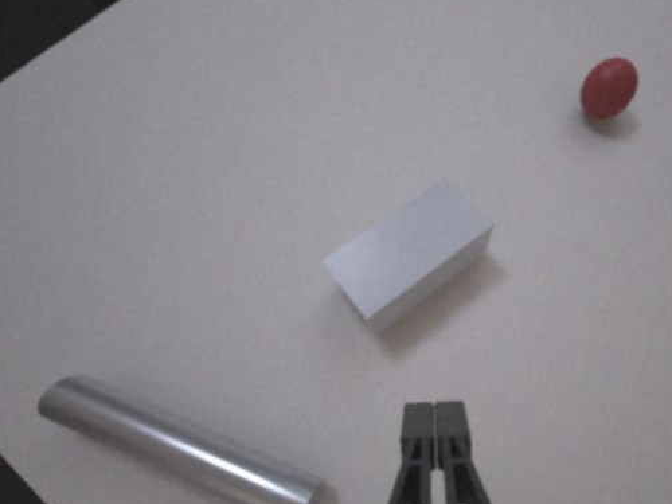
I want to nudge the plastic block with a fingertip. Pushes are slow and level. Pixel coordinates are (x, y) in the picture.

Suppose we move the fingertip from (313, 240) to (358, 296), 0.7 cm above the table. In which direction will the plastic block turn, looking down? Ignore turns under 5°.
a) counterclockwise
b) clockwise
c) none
a

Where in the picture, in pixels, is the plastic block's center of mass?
(410, 255)

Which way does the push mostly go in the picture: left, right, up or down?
down
